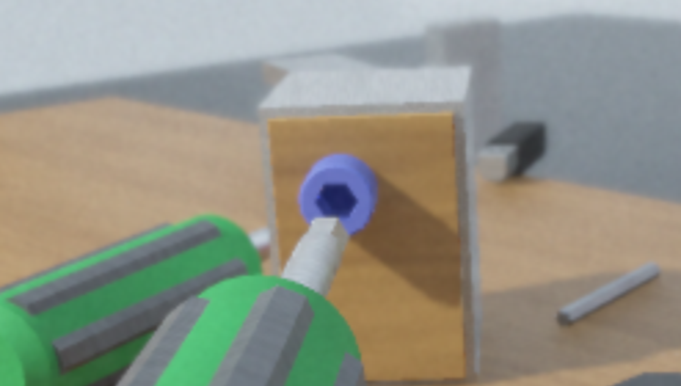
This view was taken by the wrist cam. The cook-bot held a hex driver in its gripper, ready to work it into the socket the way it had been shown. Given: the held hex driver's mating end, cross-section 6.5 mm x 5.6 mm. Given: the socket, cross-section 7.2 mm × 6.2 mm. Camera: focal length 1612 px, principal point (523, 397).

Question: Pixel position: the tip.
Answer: (327, 235)
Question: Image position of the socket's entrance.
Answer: (336, 201)
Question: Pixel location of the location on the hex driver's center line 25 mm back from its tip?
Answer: (305, 282)
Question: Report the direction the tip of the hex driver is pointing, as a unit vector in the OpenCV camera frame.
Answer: [0.00, -0.34, 0.94]
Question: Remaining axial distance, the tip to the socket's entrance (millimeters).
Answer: Can't tell exactly from nearly end-on: roughly 25 to 53 mm. A look from the side would settle it.
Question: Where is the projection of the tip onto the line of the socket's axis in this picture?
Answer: (313, 248)
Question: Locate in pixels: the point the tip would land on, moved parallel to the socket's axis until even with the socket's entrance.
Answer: (349, 190)
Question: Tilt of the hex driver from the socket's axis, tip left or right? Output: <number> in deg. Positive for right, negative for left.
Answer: 0
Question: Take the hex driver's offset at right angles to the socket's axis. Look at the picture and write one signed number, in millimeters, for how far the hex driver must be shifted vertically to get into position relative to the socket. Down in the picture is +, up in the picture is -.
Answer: +1.9 mm
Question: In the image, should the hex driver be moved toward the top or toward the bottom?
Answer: Bottom
